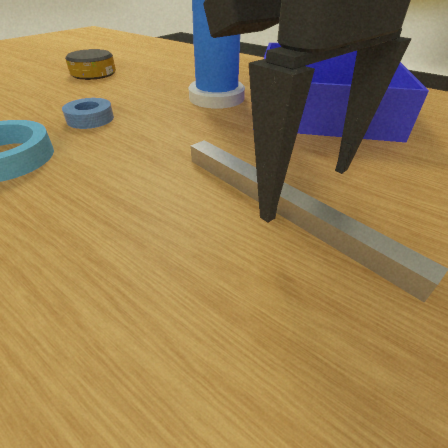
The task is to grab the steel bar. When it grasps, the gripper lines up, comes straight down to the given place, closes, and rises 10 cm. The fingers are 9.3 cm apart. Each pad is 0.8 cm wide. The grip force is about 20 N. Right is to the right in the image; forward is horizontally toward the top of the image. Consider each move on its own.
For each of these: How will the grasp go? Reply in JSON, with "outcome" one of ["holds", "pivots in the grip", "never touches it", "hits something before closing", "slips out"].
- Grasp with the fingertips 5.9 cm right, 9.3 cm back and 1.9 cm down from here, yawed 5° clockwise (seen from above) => {"outcome": "pivots in the grip"}
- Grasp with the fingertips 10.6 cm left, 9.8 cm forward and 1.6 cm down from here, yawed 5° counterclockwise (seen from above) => {"outcome": "pivots in the grip"}
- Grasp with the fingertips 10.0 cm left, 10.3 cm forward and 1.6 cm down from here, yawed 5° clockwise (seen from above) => {"outcome": "pivots in the grip"}
